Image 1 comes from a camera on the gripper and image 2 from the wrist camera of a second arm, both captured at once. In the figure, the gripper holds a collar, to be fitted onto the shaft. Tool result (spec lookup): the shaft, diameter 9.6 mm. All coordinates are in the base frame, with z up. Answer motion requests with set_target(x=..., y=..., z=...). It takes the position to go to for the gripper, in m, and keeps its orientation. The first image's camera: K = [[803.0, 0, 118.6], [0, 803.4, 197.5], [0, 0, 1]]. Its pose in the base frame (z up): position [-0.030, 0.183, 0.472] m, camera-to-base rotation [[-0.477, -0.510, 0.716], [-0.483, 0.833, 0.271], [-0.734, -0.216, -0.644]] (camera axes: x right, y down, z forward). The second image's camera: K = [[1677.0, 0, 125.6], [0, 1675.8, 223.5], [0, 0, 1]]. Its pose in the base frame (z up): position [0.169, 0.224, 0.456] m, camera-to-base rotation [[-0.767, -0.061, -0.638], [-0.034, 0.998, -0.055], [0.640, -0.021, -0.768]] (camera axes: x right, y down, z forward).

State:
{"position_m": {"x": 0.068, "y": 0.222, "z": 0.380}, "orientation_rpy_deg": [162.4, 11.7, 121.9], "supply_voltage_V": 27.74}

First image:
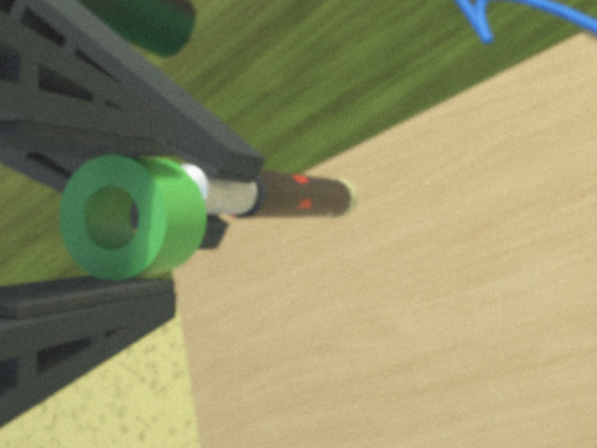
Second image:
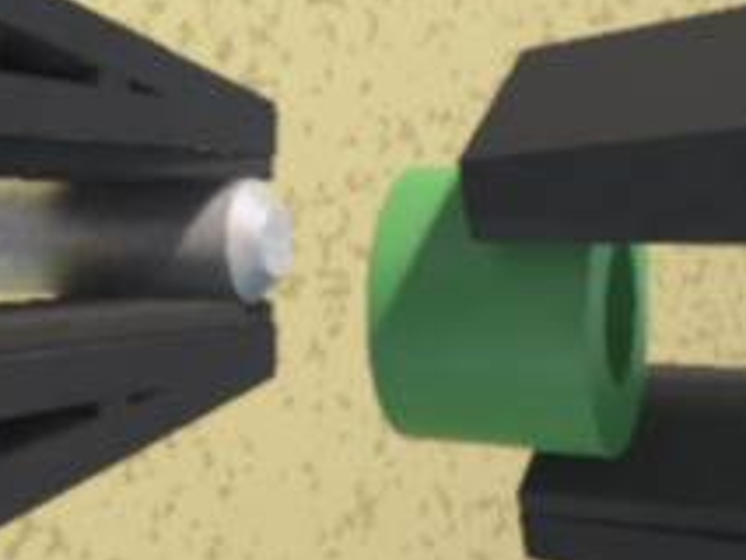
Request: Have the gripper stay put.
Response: set_target(x=0.068, y=0.222, z=0.380)
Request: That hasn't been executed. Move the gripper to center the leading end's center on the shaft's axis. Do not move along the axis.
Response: set_target(x=0.070, y=0.218, z=0.381)
